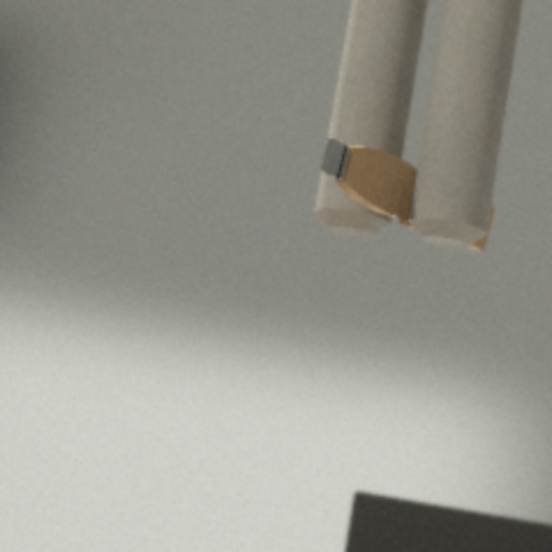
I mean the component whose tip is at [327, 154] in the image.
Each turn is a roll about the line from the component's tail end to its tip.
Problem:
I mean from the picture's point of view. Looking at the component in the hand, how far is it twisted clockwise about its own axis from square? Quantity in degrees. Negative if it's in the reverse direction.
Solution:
6
